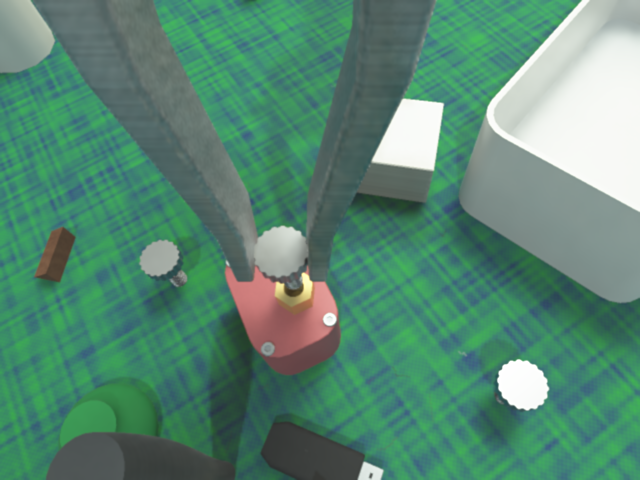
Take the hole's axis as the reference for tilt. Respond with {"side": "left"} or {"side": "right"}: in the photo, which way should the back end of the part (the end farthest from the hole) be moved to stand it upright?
{"side": "right"}
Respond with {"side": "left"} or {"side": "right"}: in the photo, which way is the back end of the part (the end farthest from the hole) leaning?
{"side": "left"}
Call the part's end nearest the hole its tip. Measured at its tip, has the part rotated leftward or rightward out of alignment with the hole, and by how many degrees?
Rightward, 1.8°
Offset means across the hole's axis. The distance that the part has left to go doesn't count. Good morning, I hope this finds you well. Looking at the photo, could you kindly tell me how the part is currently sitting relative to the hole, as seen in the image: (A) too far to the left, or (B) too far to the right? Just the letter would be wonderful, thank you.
B
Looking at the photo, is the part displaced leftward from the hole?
No
